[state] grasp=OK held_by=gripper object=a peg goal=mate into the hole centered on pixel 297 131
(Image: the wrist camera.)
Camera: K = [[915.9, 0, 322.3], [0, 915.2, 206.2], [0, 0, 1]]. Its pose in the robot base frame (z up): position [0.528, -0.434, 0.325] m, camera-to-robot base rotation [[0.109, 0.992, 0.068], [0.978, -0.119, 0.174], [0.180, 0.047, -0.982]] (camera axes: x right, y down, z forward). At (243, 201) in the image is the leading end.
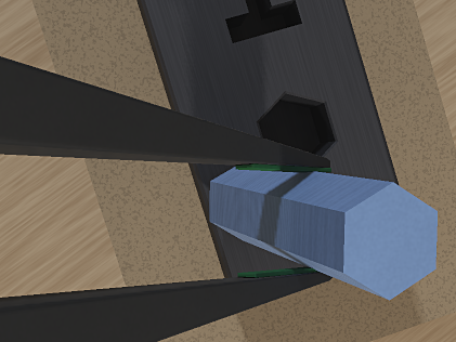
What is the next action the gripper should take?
Swing the peg's tail end 12° left and 2° up in the image, pivoting on its leading end. Turn it 18° counterclockwise, as seen from its tail end. Move the peg 15.3 mm right and 17.9 mm up in the image. Then push it straight in.

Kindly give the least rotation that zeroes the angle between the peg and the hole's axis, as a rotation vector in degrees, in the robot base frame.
[11, -4, 0]

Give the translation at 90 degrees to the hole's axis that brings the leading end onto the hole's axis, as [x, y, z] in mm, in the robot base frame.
[-16.0, 17.2, 0.0]

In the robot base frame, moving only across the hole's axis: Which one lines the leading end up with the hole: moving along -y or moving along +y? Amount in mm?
+y, 17.2 mm

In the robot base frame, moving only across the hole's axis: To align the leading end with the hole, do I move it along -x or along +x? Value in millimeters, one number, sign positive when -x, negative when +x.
16.0
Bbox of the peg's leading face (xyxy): [209, 164, 275, 238]
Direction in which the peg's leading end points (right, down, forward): [-0.38, -0.09, 0.92]

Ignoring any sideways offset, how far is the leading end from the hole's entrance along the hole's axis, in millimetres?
Hard to tell when looking along the axis: about 0 to 19 mm. A side view would settle it.
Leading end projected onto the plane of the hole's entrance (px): (239, 199)
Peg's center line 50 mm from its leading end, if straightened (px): (266, 211)
